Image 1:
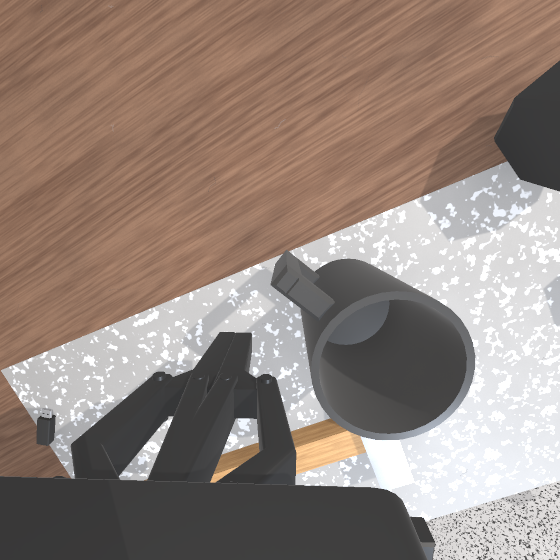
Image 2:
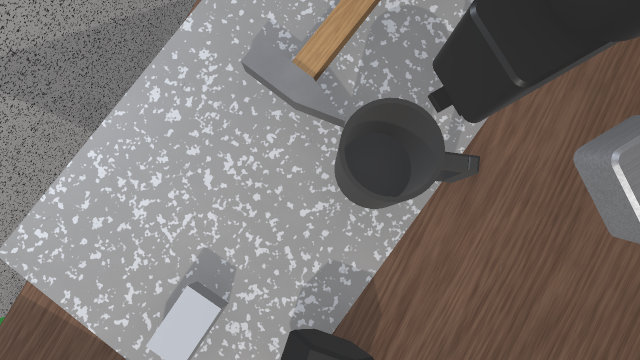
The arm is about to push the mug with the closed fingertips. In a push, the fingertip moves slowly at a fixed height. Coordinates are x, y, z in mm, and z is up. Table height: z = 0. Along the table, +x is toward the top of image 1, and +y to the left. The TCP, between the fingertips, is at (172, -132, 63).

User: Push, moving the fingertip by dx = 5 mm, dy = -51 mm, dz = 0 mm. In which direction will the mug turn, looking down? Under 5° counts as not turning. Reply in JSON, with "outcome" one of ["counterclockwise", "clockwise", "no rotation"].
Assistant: {"outcome": "no rotation"}
